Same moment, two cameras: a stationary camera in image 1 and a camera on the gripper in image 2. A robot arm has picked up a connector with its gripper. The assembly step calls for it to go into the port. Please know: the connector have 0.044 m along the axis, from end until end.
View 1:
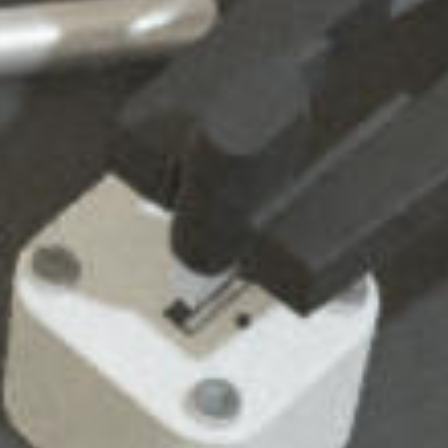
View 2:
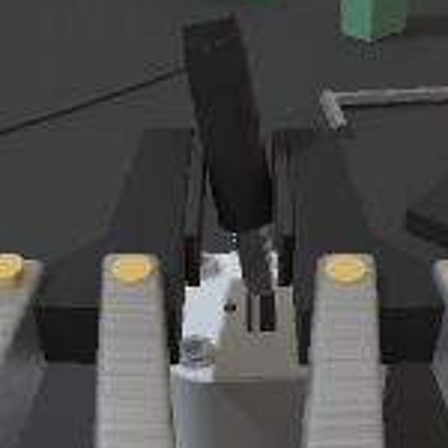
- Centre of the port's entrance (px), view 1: (210, 295)
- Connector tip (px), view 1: (215, 264)
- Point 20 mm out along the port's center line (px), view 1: (226, 196)
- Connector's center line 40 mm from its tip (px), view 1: (251, 121)
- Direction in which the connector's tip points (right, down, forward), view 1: [-0.05, 0.48, 0.88]
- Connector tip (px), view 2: (260, 278)
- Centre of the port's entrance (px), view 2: (261, 307)
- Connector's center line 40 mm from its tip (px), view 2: (213, 40)
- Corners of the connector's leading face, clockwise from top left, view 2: (247, 263), (273, 259), (274, 294), (246, 298)
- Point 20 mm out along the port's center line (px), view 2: (258, 208)
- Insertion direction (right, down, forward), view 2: [0.04, 0.86, 0.51]
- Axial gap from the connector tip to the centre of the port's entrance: 6.3 mm
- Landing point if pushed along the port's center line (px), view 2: (261, 307)
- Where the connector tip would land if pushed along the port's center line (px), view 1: (210, 295)
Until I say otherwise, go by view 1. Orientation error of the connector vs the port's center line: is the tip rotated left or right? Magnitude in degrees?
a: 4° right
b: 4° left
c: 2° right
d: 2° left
d
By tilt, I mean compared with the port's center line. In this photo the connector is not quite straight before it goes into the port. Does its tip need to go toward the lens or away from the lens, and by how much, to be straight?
Toward the lens, 12°
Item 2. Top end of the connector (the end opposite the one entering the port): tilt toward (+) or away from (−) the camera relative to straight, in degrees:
12°
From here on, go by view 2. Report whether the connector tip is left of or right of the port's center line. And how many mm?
0.0 mm
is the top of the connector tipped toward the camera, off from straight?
no
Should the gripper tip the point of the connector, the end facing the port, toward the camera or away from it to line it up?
Away from it
